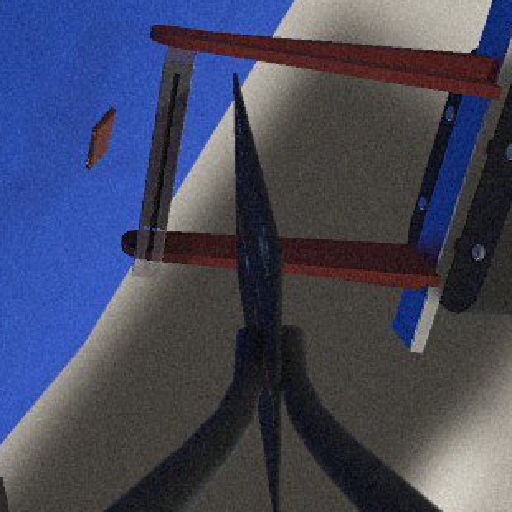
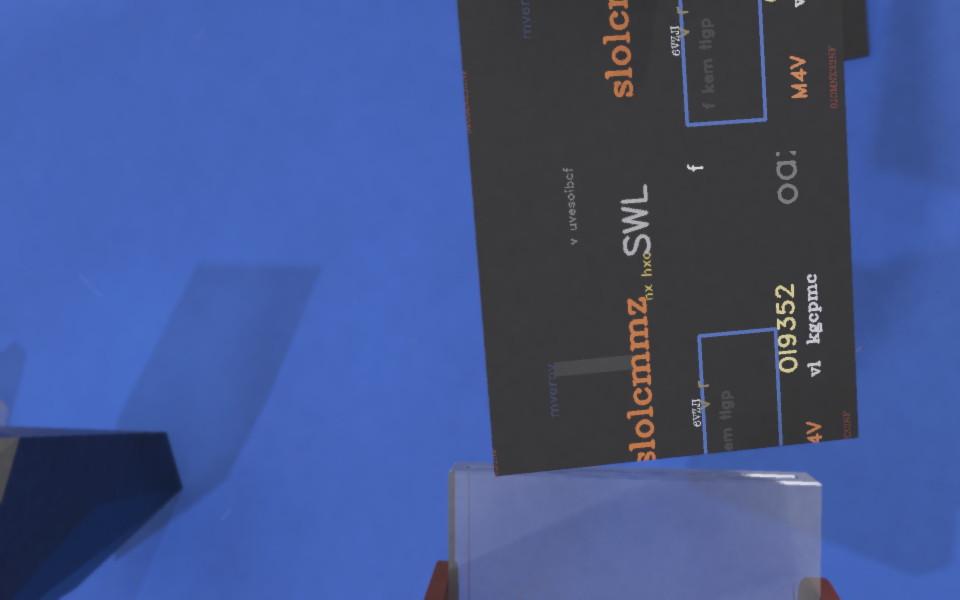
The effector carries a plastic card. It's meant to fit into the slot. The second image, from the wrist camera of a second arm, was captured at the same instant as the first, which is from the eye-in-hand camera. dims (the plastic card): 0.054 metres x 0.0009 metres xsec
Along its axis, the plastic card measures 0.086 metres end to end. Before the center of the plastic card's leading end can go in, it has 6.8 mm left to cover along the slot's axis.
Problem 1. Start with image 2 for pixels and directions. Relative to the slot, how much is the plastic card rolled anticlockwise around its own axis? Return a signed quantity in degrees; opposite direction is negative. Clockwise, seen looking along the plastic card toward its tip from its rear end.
+12
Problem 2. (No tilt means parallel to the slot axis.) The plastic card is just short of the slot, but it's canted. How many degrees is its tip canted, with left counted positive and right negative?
-4°
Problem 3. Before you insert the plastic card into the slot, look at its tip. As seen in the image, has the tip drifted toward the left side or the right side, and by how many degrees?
The right side, 4 degrees
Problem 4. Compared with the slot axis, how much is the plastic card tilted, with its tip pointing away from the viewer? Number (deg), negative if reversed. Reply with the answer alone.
+5
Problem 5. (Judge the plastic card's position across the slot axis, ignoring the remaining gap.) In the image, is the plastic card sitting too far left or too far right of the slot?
Right
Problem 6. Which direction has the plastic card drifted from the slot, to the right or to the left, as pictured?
It has drifted to the right.
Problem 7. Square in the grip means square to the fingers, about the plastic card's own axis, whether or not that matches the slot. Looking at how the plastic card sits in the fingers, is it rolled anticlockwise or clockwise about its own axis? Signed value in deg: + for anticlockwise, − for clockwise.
-1
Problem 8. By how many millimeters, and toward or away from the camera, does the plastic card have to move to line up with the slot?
18.2 mm away from the camera.
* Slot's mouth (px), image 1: (160, 176)
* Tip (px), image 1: (236, 176)
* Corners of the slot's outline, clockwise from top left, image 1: (173, 77), (179, 78), (149, 266), (144, 265)
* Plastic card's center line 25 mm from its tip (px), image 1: (245, 222)
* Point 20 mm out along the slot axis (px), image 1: (154, 204)
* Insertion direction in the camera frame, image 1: [-0.05, -0.40, 0.91]
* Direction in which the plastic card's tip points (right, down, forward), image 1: [-0.11, -0.48, 0.87]
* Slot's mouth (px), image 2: (628, 471)
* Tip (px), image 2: (679, 456)
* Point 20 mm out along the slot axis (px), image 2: (629, 353)
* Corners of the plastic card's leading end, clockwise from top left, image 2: (504, 474), (846, 437), (849, 439), (504, 475)
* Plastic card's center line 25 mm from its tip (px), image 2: (669, 284)
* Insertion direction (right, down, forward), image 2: [0.00, 1.00, 0.02]
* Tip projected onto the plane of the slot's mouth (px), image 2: (679, 503)
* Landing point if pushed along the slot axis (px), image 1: (236, 168)
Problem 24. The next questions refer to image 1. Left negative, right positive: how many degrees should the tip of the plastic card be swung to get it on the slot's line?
4°
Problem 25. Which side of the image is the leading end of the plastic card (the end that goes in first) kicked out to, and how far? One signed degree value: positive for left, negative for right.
4°
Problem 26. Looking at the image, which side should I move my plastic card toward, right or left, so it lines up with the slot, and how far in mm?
Left, 19.3 mm
